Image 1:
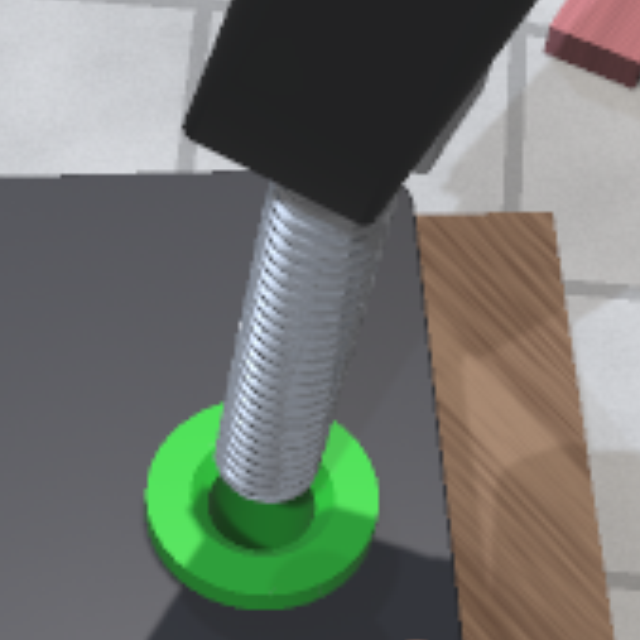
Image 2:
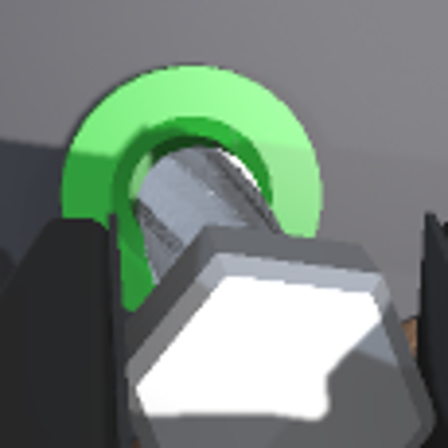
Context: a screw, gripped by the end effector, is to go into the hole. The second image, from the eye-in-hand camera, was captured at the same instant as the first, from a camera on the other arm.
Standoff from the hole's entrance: 7 mm

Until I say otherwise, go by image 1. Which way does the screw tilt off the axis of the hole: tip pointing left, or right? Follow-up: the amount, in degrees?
Left, 4.0°

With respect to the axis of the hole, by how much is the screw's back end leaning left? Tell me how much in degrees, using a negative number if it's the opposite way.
-4.0
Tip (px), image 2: (197, 204)
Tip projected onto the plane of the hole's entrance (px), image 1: (262, 494)
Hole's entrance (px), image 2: (191, 196)
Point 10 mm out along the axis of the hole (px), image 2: (199, 207)

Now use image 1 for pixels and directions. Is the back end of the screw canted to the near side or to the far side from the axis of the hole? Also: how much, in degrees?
Near side, 1.3°

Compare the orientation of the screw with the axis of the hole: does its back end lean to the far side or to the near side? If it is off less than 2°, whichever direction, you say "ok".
ok
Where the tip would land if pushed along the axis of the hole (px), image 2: (191, 197)
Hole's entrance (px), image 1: (262, 494)
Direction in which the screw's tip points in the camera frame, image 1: [-0.06, 0.41, 0.91]

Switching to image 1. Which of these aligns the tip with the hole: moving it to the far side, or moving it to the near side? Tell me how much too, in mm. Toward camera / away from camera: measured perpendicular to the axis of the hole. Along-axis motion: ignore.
0 mm
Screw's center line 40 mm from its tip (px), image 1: (322, 233)
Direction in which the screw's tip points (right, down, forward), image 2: [-0.02, -0.21, 0.98]
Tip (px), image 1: (266, 459)
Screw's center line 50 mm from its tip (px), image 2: (246, 326)

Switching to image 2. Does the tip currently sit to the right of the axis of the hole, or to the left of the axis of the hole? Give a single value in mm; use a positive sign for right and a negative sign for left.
0
